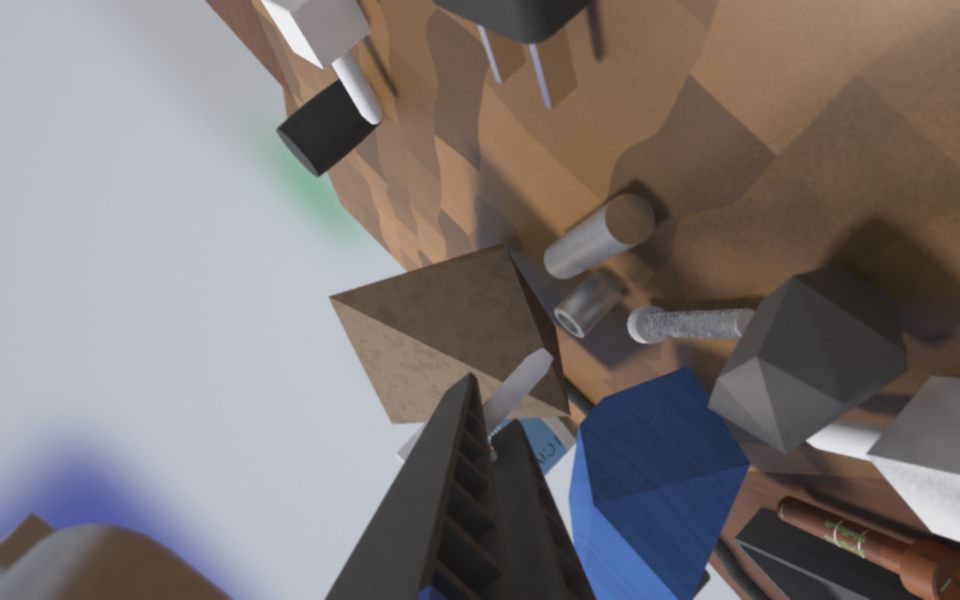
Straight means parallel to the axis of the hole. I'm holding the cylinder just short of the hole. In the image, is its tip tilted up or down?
Up

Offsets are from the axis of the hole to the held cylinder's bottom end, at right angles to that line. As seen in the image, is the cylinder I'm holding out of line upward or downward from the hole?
downward

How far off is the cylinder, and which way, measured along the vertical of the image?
2 mm toward the bottom

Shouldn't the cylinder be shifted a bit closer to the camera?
No
